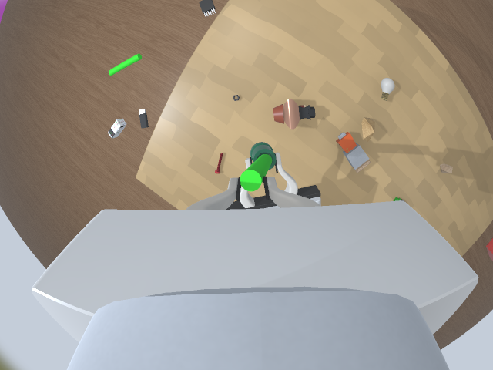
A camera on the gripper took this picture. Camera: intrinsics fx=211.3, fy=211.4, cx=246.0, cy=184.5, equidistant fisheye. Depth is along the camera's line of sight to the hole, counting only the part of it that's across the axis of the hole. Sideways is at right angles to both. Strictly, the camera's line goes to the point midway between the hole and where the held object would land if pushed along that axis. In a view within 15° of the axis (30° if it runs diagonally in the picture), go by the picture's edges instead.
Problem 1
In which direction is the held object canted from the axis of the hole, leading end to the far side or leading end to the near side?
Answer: Far side
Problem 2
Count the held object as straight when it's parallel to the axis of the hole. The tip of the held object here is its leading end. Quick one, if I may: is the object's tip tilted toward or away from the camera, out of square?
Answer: Away
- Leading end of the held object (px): [265, 160]
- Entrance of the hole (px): [264, 160]
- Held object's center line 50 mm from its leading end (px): [258, 170]
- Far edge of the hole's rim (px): [267, 166]
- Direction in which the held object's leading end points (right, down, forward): [0.19, -0.25, 0.95]
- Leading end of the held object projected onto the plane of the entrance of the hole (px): [265, 160]
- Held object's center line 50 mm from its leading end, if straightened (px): [273, 177]
